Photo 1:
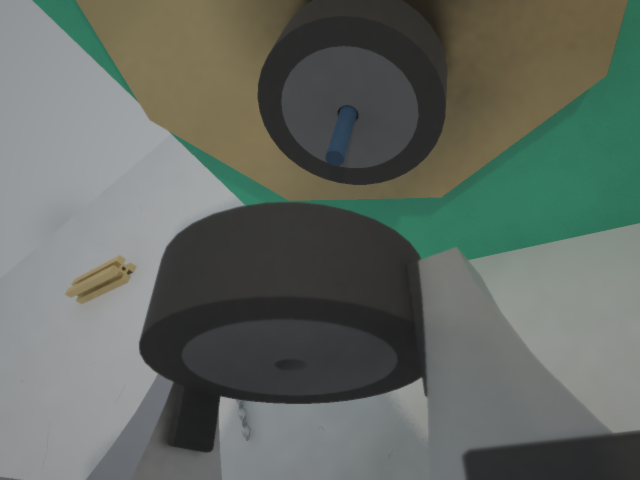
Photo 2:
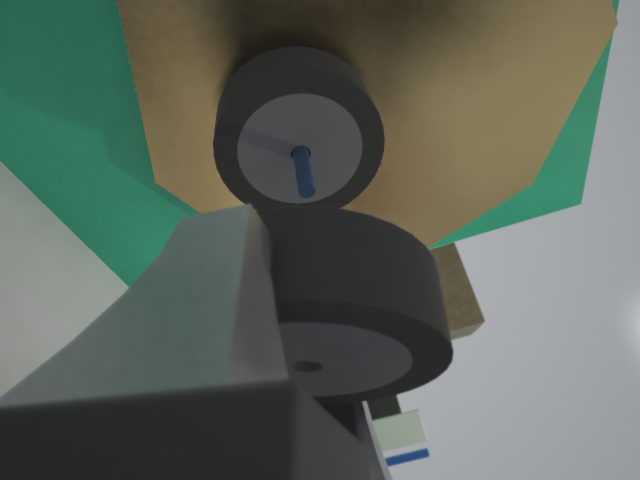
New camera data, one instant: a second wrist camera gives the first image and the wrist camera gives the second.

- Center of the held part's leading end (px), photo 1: (294, 283)
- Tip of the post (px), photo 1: (334, 158)
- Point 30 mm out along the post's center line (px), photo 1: (304, 257)
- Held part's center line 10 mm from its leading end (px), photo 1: (292, 331)
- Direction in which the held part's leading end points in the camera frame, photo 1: [0.00, -0.81, 0.58]
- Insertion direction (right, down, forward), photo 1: [0.21, -0.76, 0.61]
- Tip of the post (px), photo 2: (307, 191)
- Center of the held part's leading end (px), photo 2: (308, 285)
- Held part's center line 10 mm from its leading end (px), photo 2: (307, 333)
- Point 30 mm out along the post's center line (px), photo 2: (321, 277)
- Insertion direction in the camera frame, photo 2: [-0.12, -0.69, 0.72]
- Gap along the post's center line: 34 mm
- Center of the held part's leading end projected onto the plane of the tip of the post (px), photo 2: (294, 184)
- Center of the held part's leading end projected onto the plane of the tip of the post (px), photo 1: (329, 169)

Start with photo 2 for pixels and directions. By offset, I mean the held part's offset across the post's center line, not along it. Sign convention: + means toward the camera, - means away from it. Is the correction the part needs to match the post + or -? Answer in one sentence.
The correction is -.

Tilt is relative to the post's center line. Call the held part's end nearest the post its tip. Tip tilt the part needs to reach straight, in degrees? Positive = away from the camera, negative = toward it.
+10.0°

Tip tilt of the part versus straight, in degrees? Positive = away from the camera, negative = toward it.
-10.0°

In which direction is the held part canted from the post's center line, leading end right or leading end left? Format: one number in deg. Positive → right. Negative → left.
7.9

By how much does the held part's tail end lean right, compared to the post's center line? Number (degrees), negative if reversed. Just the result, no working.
-7.9

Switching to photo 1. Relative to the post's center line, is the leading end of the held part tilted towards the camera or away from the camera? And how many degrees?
0.5° towards
